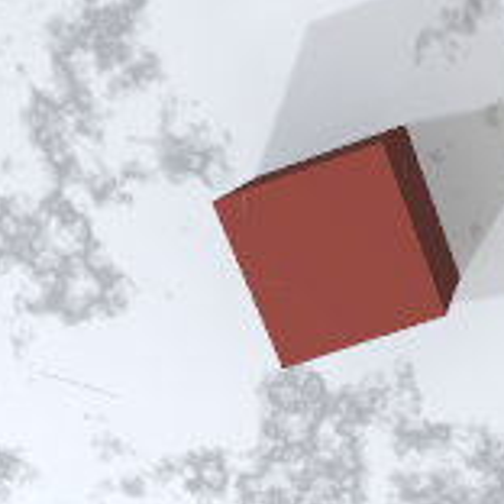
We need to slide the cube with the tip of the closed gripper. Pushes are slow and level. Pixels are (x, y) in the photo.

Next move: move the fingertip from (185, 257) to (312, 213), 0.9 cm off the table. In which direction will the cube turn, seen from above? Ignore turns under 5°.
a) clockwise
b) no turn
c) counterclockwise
a
